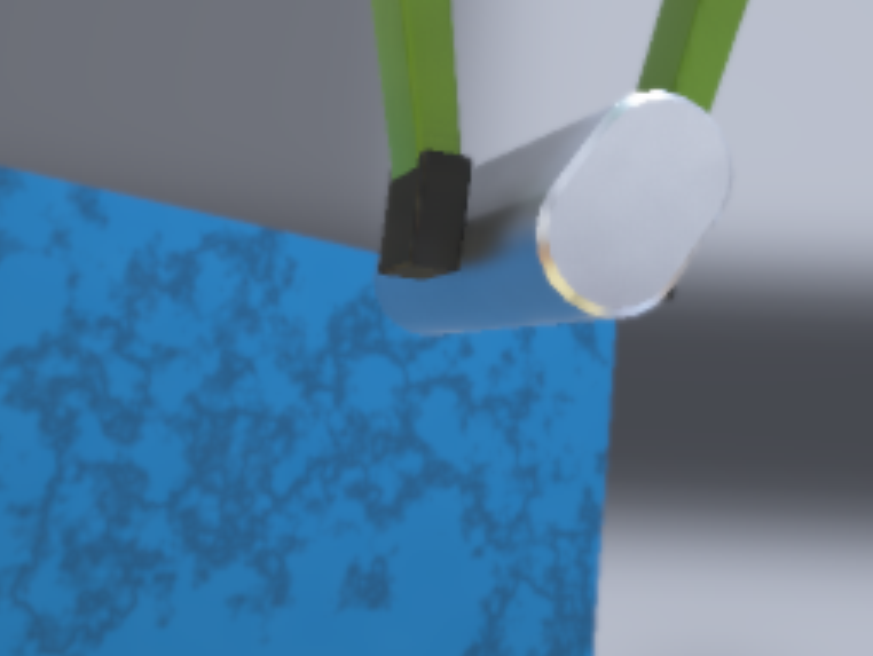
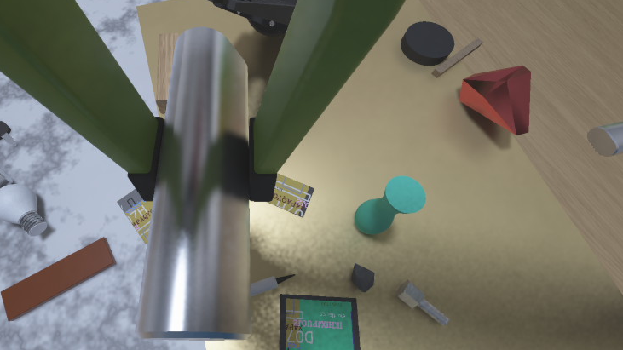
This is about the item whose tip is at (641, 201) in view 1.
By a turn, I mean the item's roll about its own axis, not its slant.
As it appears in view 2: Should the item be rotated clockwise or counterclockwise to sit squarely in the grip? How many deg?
31° clockwise

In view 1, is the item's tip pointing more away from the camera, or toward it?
Toward
